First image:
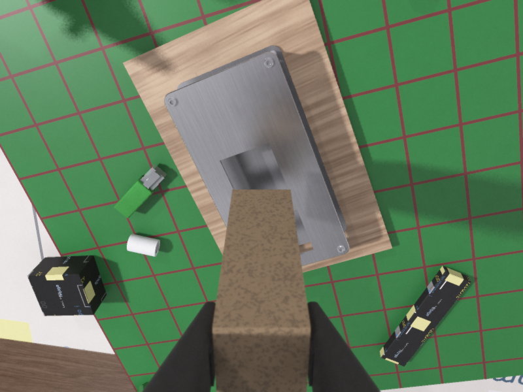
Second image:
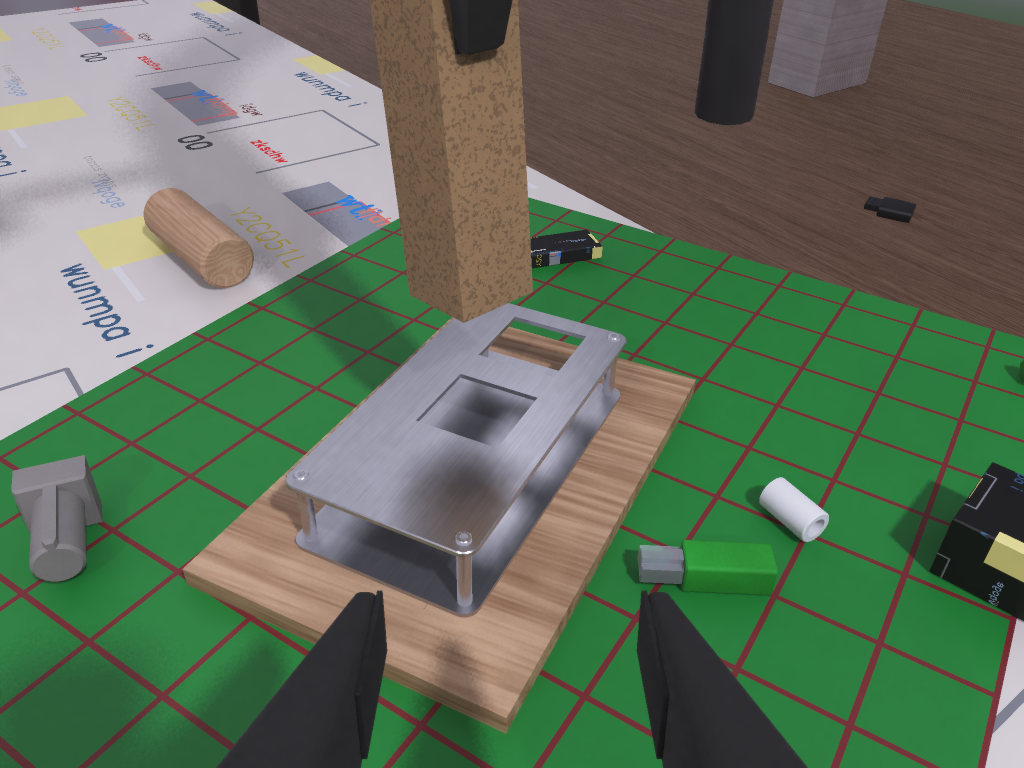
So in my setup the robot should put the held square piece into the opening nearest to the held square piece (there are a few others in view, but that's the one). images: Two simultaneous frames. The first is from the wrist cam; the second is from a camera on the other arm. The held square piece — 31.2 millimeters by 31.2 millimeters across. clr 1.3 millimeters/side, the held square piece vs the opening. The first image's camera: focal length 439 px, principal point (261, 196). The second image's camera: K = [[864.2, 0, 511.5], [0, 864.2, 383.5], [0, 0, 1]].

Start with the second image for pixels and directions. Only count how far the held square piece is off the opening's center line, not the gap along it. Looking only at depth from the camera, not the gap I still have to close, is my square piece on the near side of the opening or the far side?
It's on the far side.
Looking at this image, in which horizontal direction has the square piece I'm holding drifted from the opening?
To the left.
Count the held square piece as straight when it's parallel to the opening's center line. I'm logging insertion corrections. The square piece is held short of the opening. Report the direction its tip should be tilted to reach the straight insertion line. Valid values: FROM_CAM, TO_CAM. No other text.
FROM_CAM
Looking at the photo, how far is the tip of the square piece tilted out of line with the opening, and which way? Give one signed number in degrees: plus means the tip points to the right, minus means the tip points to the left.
4°
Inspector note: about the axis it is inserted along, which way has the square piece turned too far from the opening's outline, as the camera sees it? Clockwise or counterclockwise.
clockwise
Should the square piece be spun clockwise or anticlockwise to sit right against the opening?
anticlockwise
